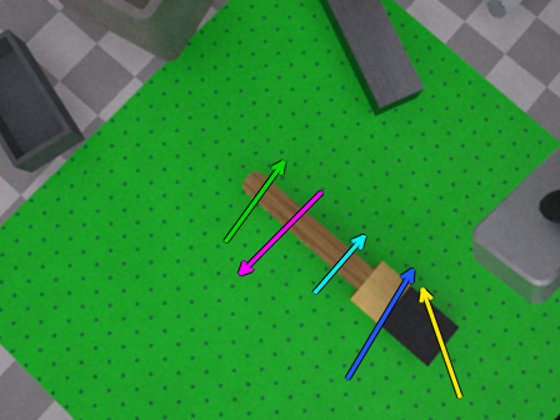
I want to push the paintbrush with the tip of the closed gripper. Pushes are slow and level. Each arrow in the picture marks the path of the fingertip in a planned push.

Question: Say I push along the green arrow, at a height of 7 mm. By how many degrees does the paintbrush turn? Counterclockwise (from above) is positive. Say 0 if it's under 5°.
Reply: -18

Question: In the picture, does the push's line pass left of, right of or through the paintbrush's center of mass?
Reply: Left of it

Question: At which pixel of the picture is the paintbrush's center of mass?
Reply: (357, 273)

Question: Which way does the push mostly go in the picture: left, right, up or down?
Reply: up
